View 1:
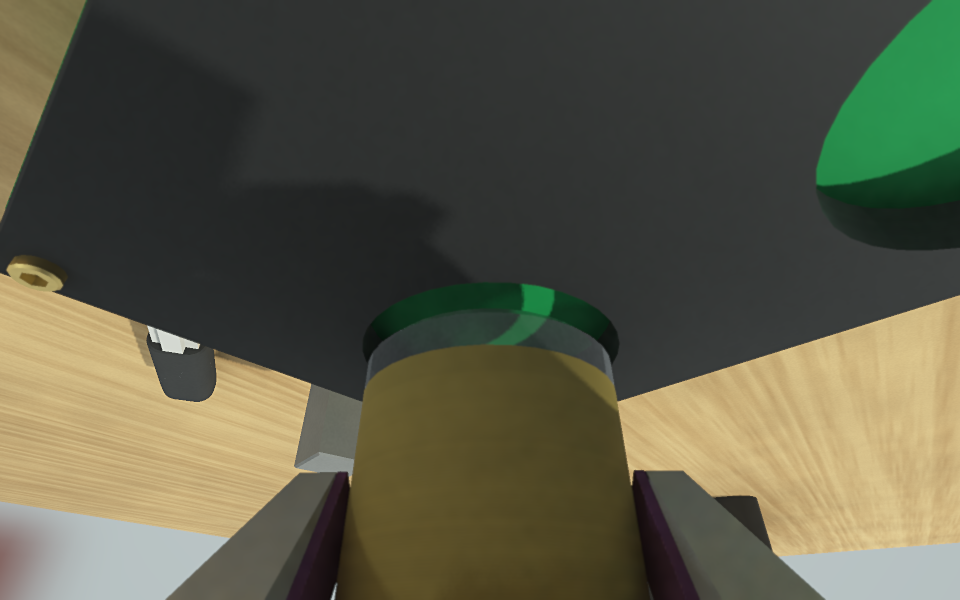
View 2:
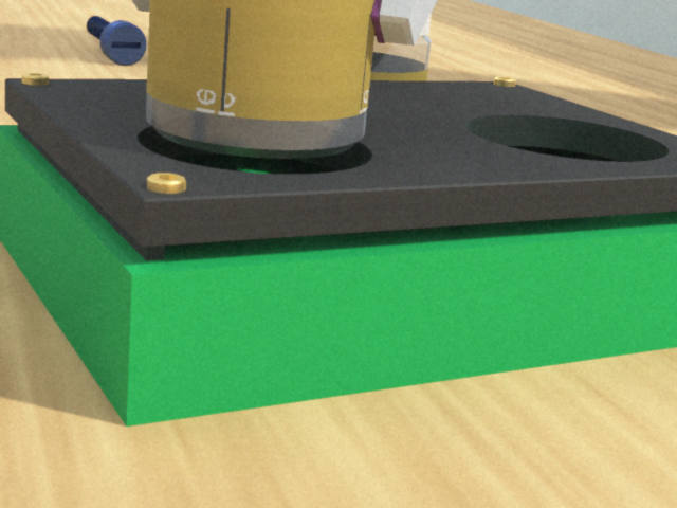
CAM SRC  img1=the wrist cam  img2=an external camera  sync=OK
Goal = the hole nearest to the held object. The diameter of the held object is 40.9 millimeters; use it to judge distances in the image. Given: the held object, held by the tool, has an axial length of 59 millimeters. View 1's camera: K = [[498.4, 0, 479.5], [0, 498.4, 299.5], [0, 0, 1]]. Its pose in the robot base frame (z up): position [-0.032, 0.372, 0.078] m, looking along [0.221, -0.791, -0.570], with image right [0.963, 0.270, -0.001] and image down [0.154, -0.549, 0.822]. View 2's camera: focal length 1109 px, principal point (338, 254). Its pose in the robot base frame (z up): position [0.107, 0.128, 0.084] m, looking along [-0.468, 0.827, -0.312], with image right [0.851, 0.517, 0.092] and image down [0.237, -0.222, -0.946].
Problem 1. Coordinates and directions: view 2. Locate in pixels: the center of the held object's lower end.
(255, 134)

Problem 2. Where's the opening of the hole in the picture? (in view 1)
(490, 357)

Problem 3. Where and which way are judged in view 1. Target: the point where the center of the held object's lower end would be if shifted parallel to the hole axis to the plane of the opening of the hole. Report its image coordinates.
(488, 358)

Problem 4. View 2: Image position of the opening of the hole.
(256, 143)

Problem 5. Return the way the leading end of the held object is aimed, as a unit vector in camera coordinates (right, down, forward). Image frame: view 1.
[0.00, -0.82, 0.57]

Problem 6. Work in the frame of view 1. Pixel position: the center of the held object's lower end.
(489, 367)

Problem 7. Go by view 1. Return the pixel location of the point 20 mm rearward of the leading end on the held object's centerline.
(490, 486)

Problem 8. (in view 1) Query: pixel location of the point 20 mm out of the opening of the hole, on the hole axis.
(491, 473)

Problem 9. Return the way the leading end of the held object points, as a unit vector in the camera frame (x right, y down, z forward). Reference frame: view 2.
[-0.09, 0.95, 0.31]

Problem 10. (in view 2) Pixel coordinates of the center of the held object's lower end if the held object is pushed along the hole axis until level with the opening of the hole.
(254, 143)

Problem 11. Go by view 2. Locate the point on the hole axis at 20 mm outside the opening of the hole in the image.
(263, 37)

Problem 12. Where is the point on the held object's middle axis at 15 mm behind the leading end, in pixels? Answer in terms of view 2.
(260, 54)

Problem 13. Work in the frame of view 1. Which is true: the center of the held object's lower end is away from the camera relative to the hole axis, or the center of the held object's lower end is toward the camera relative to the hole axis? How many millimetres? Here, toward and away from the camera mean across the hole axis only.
away, 0.1 mm
